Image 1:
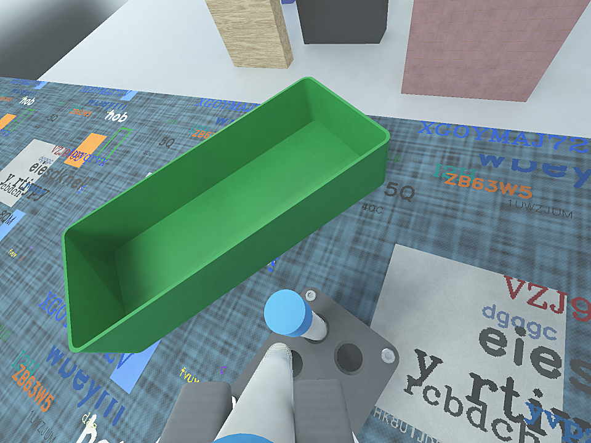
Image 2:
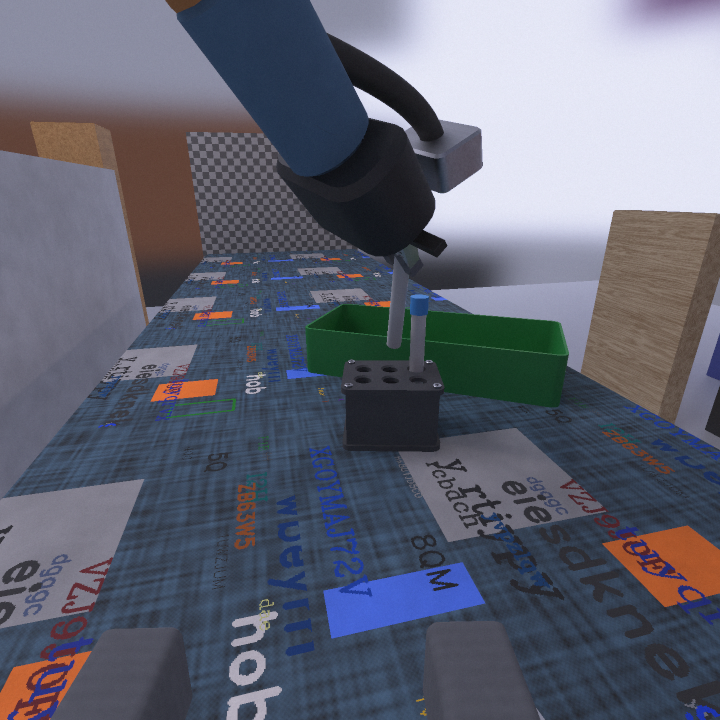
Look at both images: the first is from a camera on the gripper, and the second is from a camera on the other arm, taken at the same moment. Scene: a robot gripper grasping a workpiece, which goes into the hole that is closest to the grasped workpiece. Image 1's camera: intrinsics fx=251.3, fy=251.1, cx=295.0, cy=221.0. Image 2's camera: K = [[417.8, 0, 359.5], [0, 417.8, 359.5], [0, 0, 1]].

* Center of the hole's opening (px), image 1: [290, 363]
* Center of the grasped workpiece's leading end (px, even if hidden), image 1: [279, 356]
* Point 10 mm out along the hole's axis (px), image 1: [284, 364]
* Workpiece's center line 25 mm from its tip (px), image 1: [276, 368]
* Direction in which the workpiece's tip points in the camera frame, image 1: [-0.02, 0.34, 0.94]
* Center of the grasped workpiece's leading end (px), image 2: [393, 344]
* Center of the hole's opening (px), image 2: [390, 368]
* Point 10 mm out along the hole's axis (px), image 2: [390, 357]
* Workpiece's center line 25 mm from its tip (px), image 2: [396, 318]
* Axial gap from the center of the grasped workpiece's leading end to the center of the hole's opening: 19.6 mm
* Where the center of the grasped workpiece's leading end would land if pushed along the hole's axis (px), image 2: [393, 367]
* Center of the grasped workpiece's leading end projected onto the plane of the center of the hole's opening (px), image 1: [290, 356]
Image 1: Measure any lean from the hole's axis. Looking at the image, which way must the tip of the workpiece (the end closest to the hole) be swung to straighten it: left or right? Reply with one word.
right
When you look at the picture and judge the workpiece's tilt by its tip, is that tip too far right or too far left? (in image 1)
The tip is too far left.
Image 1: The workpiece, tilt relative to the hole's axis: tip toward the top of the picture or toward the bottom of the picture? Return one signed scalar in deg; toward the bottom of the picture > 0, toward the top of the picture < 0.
-8
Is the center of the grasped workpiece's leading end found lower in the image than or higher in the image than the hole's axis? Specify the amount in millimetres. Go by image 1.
Higher, 3.2 mm
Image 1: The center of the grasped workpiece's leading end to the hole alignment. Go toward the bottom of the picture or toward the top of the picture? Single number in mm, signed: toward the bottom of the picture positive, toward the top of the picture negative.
+3.2
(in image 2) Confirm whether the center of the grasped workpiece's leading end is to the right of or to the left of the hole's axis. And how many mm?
Right, 2.4 mm
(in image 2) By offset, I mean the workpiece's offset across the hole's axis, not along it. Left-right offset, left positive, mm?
-2.4 mm
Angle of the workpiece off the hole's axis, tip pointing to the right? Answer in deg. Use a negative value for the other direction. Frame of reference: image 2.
-4
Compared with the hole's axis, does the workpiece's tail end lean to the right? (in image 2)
Yes
